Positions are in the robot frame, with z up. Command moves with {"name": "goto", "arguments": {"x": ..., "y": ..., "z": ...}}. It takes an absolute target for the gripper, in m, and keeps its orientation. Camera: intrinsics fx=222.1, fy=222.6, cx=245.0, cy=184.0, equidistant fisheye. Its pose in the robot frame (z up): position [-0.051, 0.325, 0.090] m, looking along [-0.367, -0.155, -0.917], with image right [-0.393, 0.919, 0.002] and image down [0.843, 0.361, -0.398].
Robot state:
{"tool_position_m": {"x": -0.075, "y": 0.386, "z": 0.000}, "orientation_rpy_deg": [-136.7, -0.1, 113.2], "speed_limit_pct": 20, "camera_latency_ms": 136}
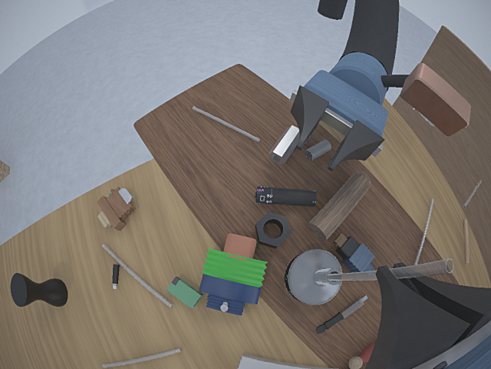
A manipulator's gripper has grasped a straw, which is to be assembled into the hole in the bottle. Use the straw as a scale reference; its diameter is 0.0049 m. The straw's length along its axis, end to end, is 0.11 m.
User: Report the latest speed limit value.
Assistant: 20%
